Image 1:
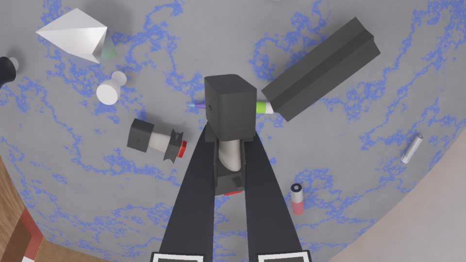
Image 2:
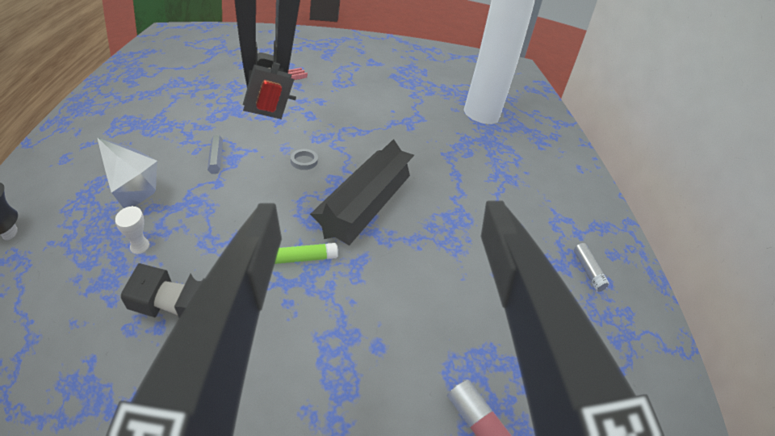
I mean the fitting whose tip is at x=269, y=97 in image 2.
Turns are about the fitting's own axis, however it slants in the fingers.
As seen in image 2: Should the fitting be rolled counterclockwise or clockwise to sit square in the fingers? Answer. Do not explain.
counterclockwise

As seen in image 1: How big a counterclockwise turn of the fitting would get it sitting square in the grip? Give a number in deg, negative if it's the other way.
-18

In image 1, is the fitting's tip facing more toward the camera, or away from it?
away

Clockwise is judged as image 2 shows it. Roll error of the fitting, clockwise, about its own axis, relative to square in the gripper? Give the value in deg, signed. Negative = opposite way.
18

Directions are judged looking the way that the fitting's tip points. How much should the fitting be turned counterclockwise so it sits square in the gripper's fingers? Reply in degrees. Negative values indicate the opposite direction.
-18
